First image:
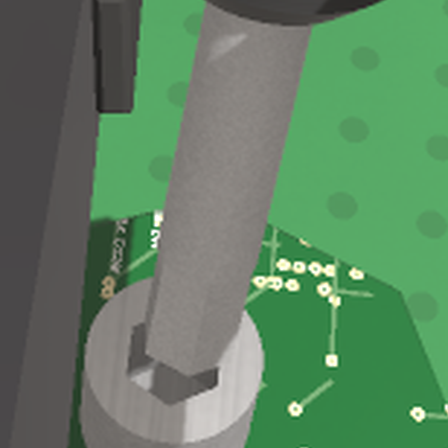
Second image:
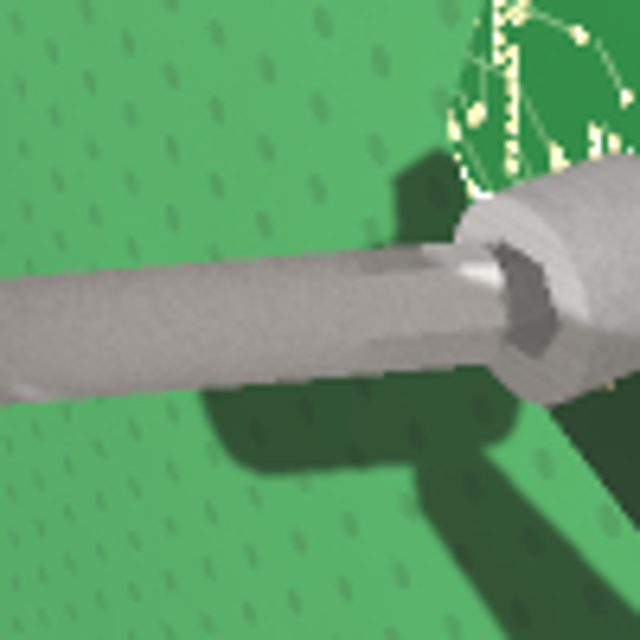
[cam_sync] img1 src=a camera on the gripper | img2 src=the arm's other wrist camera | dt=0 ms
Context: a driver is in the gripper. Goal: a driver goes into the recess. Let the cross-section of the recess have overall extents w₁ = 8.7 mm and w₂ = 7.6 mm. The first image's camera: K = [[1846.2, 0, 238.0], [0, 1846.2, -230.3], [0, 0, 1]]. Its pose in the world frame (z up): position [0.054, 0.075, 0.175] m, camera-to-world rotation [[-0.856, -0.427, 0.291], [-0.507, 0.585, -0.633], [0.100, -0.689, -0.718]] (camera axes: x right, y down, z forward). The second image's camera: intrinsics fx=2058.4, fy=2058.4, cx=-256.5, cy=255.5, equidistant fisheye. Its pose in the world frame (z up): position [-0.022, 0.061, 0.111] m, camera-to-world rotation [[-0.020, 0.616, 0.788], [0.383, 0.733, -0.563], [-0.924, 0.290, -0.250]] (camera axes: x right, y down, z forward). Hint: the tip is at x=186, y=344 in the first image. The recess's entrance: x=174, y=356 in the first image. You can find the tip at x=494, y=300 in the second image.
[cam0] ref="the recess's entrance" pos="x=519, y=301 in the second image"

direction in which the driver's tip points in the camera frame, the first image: [-0.18, 0.89, 0.41]
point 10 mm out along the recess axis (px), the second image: x=403, y=347
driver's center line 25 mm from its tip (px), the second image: x=128, y=331
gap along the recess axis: 0.0023 m
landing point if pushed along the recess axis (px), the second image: x=519, y=290
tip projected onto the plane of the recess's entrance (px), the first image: x=184, y=357
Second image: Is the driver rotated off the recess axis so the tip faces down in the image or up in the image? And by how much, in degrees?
down, 15 degrees
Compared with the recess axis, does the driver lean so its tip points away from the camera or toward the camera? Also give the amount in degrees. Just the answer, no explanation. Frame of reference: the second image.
toward, 15 degrees
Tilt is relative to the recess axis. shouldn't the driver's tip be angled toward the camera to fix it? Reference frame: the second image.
no
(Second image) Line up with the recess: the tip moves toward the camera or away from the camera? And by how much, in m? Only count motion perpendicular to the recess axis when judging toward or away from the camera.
away, 0.0005 m
